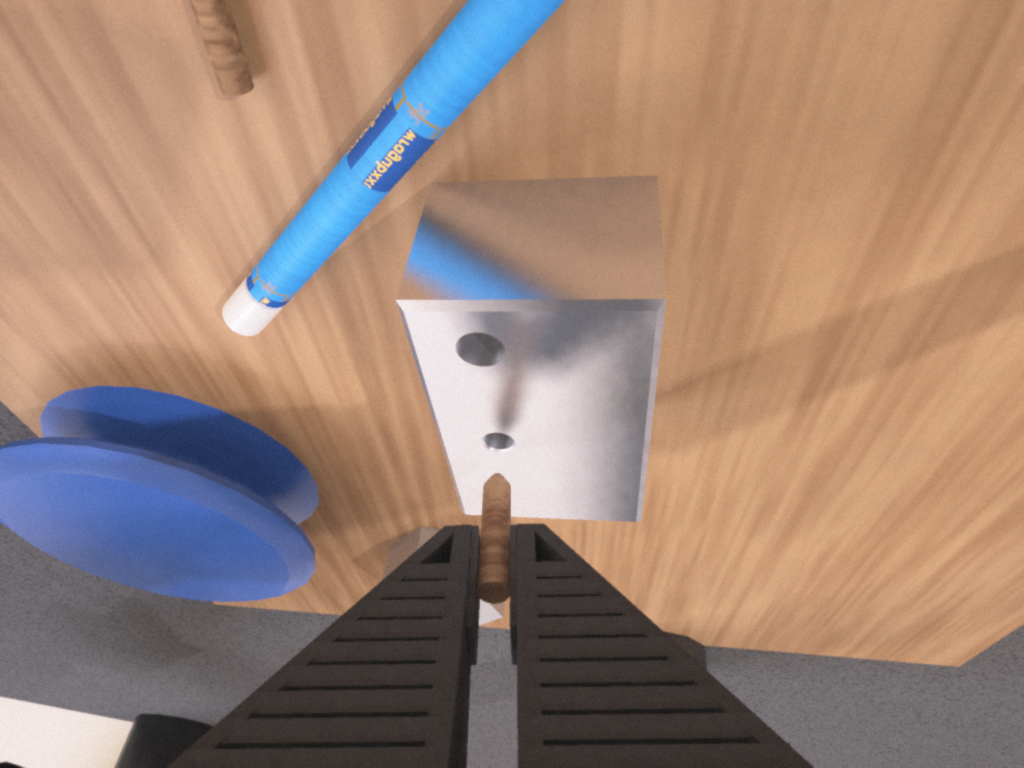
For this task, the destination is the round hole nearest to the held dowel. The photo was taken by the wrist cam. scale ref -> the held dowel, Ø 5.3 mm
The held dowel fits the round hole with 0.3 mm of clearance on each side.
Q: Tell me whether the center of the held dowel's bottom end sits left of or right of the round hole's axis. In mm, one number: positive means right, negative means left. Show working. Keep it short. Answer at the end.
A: Tip at x=497, y=476, round hole at x=498, y=442
Gap along the axis ≈ 5.3 mm
Pushed straight in, it lands at x=500, y=453
Its miss has a component of 3.5 px right
Scale that way ≈ 5.14 px/mm
Offset = 3.5 / 5.14 = 0.7 mm
So: 0.7
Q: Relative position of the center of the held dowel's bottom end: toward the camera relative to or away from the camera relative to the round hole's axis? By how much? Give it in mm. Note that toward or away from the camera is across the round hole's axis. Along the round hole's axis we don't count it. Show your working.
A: Tip at x=497, y=476, round hole at x=498, y=442
Gap along the axis ≈ 5.3 mm
Pushed straight in, it lands at x=500, y=453
Its miss has a component of 10.6 px away from the camera
Scale that way ≈ 2.84 px/mm
Offset = 10.6 / 2.84 = 3.7 mm
So: 3.7 mm away
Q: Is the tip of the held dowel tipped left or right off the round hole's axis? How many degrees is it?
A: 4° left
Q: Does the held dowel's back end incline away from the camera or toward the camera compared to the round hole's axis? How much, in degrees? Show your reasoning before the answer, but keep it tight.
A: If it were straight, the held dowel would be seen about 59° from end-on
It's seen about 41° from end-on
Its back end leans 59 - 41 = 18° toward the camera, so its tip points away from the camera
So: 18° toward
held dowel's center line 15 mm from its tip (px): x=495, y=534
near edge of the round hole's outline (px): x=499, y=434
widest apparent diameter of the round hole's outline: 30 px
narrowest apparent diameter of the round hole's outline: 17 px
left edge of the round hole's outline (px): x=483, y=440
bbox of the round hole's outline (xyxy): [483, 433, 513, 451]
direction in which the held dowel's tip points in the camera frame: [0.01, -0.55, 0.84]
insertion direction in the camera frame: [0.10, -0.77, 0.63]
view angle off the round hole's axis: 56°
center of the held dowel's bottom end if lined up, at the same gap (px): x=495, y=466
